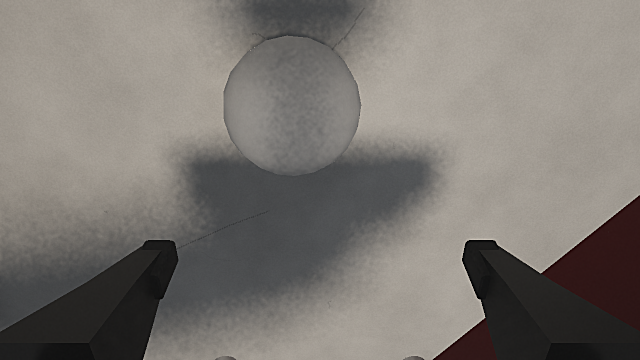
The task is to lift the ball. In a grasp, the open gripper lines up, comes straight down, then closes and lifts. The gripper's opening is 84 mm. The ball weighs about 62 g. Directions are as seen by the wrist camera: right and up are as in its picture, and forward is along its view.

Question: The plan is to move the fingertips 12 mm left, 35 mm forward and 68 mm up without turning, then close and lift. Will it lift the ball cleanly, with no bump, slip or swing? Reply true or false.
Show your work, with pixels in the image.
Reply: Open fingertips: (174, 52) and (401, 52)
Their height above the table: 43 mm
Way in: clear.
The fingers overlap it by 2 mm from their tips.
They only catch its edge, so the first finger pushes it aside.
Answer: false
